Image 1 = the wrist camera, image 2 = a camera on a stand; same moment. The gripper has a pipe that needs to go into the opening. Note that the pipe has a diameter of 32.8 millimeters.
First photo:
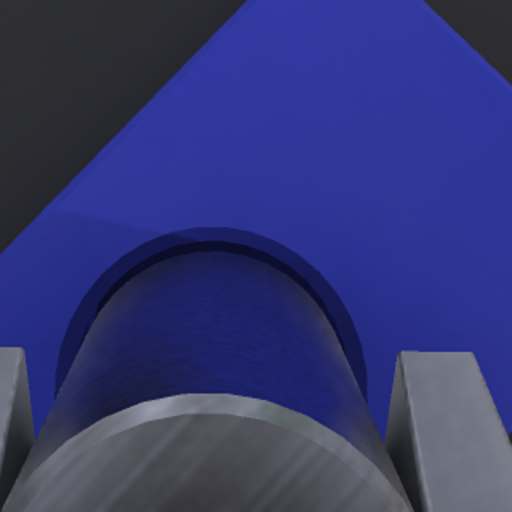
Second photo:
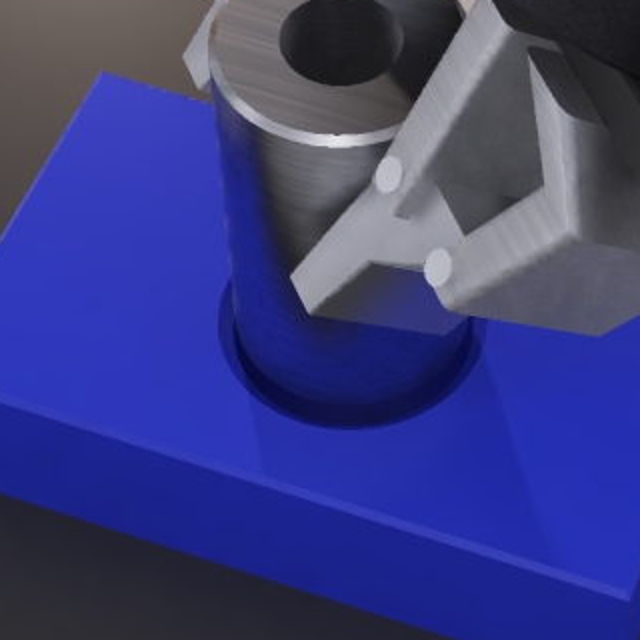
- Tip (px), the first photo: [211, 394]
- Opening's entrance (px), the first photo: [211, 389]
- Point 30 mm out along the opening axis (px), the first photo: [210, 487]
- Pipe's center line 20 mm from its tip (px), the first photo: [210, 456]
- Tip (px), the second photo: [352, 308]
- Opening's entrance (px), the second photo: [353, 317]
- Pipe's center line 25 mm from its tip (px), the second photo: [347, 198]
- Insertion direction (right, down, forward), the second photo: [-0.07, 0.59, 0.80]
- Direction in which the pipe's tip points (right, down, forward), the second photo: [-0.07, 0.59, 0.80]
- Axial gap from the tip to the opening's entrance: 2.4 mm
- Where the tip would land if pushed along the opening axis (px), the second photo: [353, 317]
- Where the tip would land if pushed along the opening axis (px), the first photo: [211, 388]
